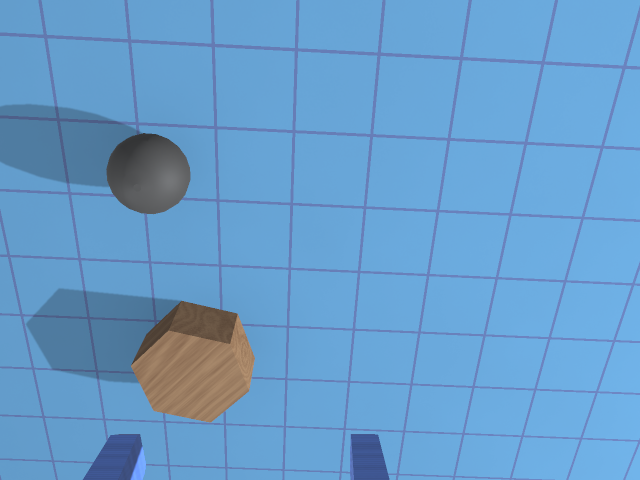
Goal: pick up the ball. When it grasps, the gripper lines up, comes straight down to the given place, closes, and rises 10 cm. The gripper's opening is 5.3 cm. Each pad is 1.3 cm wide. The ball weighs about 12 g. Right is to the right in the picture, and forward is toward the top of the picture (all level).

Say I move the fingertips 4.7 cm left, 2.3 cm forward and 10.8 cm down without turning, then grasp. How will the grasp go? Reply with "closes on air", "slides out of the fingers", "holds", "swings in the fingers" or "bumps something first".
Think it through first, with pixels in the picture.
Open fingertips: [97, 206] and [225, 206]
Their height above the table: 2.7 cm
Way in: clear.
The fingers overlap it by 0.6 cm from their tips.
They meet a corner or a slope.
That's too steep for friction to hold.
Answer: slides out of the fingers
